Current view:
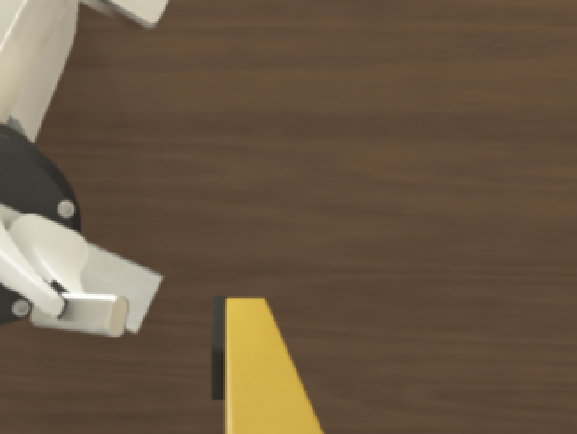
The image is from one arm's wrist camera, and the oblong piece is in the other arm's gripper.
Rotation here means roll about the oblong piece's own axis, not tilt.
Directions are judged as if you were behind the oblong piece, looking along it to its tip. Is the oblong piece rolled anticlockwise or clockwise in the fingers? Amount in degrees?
Clockwise, 9.4°
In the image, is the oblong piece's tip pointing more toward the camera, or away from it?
Toward
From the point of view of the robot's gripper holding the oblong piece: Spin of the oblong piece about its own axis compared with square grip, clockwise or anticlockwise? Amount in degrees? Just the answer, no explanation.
Clockwise, 9.4°
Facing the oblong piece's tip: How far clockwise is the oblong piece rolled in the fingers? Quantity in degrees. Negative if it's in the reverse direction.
-9.4
